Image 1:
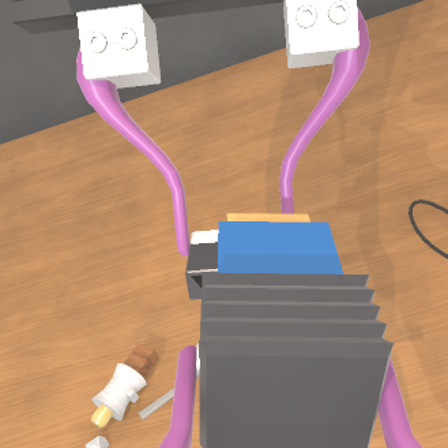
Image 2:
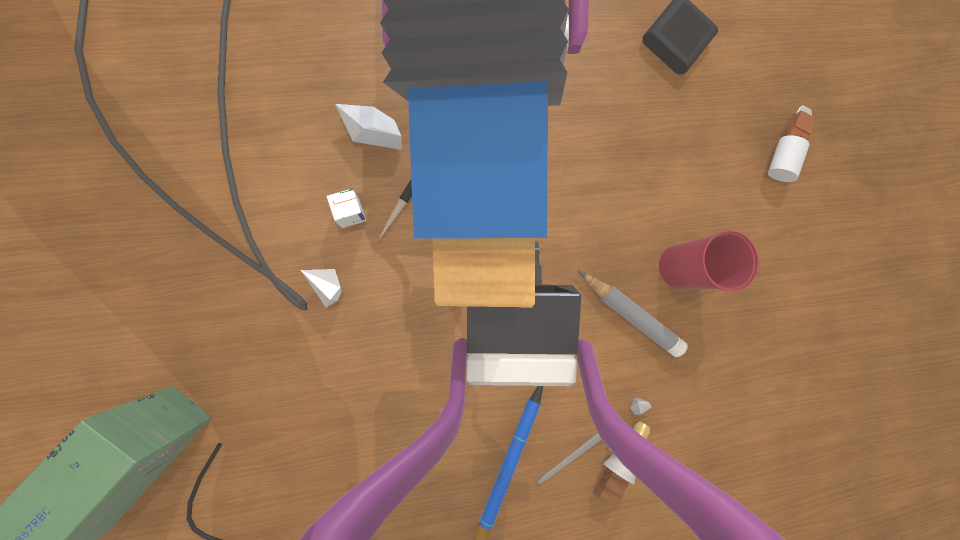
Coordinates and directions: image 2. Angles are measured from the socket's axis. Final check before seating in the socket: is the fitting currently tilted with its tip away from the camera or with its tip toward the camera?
It is tilted with its tip 3° toward the camera.

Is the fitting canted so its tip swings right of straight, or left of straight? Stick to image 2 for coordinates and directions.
Right

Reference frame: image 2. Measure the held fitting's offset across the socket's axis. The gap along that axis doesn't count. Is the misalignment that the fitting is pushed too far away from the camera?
No

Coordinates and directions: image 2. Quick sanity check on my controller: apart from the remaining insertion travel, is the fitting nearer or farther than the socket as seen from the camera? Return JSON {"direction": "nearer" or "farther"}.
{"direction": "nearer"}

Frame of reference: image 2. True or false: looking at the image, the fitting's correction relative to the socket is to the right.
True
